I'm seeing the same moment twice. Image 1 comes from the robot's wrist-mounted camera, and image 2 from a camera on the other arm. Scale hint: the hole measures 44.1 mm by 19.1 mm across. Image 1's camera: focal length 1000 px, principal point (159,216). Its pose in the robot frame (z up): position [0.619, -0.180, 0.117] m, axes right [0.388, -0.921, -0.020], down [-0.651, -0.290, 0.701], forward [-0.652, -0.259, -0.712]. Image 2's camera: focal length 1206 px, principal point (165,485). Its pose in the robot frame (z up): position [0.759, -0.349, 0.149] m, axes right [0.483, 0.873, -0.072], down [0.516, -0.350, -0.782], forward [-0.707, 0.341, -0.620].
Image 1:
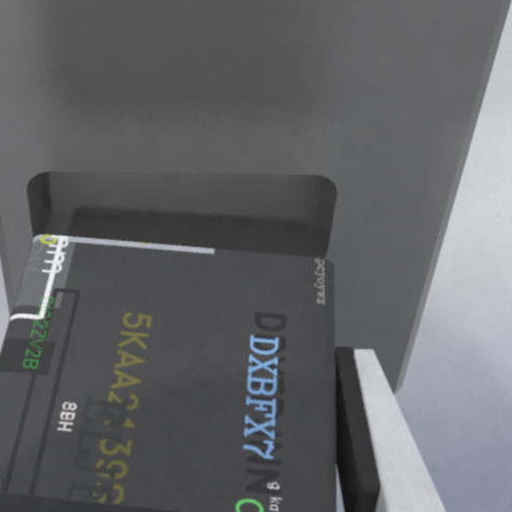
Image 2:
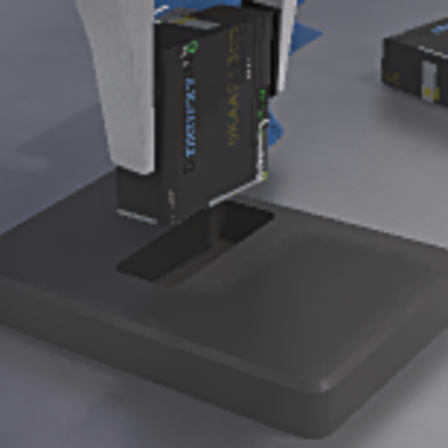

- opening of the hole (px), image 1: (181,221)
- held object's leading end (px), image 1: (180,284)
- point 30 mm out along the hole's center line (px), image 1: (180,391)
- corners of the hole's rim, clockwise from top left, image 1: (24,171), (340,175), (324,267), (36,263)
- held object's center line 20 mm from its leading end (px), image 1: (164,405)
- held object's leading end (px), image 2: (194,193)
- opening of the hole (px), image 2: (197,240)
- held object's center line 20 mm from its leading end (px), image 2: (194,109)
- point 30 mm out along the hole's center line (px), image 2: (190,121)
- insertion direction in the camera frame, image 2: [0.07, 0.78, 0.62]
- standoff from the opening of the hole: 12.2 mm
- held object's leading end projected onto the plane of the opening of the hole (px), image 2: (197,240)
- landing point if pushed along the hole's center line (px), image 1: (181,221)
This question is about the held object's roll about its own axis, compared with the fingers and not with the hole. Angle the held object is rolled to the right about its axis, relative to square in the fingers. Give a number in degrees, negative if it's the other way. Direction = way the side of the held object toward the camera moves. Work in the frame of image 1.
0
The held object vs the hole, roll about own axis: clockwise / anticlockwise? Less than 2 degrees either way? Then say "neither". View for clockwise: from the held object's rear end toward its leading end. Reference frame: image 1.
neither
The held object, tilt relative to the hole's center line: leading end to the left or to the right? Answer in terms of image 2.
left
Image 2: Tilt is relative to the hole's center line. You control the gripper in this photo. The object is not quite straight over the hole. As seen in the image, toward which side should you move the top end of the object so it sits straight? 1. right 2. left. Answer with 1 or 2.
2
